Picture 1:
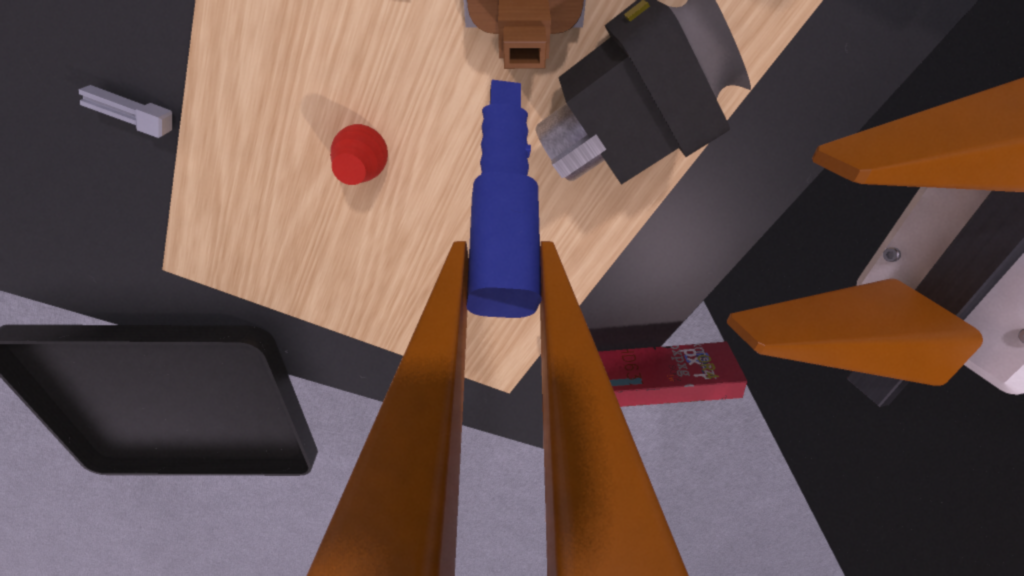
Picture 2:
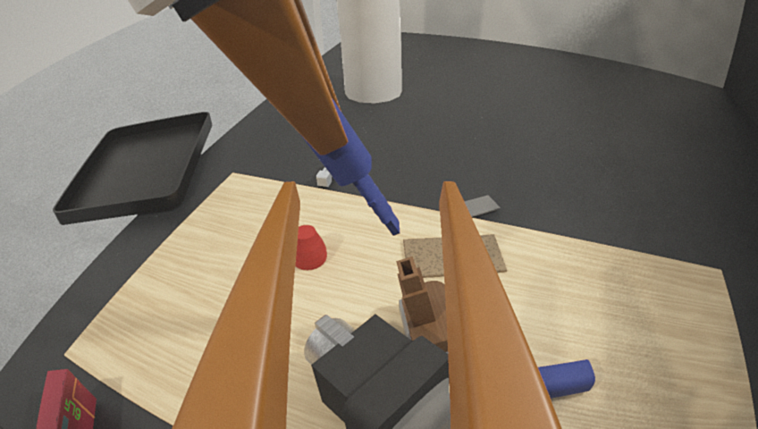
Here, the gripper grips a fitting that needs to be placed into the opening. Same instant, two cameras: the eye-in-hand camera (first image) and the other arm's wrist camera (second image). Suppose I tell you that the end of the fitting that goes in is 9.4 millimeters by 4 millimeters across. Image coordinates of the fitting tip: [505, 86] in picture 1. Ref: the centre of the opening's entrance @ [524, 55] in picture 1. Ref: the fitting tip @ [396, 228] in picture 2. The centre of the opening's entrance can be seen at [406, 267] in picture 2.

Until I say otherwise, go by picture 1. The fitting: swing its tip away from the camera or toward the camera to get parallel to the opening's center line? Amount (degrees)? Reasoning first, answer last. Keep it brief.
If it were straight, the fitting would be seen about 28° from end-on
It's seen about 41° from end-on
Its rear end leans 41 - 28 = 13° away from the camera, so its tip points toward the camera
=> Away, 13°
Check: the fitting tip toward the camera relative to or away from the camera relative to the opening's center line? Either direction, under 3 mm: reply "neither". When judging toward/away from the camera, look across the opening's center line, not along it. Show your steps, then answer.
Picture 1: tip at [505, 86], opening at [524, 55]
Picture 2: tip at [396, 228], opening at [406, 267]
Let g be the gap along the axis, d the offset away from picture 1's camera, and s the offset to the right in picture 1
s ≈ -6.6 mm
In picture 1 it looks 8.4 mm out along the axis: 0.42 g + 0.91 d + 0.04 s = 8.4
In picture 2 it looks 20.5 mm out along the axis: 0.68 g + 0.01 d - 0.73 s = 20.5
Solving: g = 23.1 mm, d = -1.1 mm
=> neither
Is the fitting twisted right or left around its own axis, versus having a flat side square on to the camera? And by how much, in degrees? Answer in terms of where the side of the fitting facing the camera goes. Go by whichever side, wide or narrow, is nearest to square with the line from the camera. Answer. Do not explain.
Right, 7°
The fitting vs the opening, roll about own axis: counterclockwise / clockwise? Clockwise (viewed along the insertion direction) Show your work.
Across its tip, its midline runs from [491, 84] to [519, 87]
Matched to the opening, that would run from [491, 86] to [519, 86]
So it's rolled about 9° clockwise
=> Clockwise
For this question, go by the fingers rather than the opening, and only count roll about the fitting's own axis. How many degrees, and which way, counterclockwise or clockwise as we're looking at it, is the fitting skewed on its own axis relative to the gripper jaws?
9 degrees clockwise
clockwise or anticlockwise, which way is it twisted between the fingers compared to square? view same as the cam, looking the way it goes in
clockwise
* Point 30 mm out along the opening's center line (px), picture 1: [526, 100]
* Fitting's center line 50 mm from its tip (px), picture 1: [504, 216]
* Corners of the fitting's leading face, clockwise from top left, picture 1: [492, 79], [520, 82], [518, 92], [490, 89]
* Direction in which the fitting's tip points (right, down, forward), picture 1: [0.00, -0.89, 0.45]
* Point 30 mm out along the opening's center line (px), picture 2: [393, 227]
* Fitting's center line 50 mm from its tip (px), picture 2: [345, 157]
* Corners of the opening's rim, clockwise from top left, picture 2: [400, 262], [409, 259], [413, 273], [404, 276]
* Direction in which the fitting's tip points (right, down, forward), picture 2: [0.47, 0.64, 0.61]
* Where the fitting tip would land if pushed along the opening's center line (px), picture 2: [406, 258]
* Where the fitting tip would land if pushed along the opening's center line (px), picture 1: [505, 53]
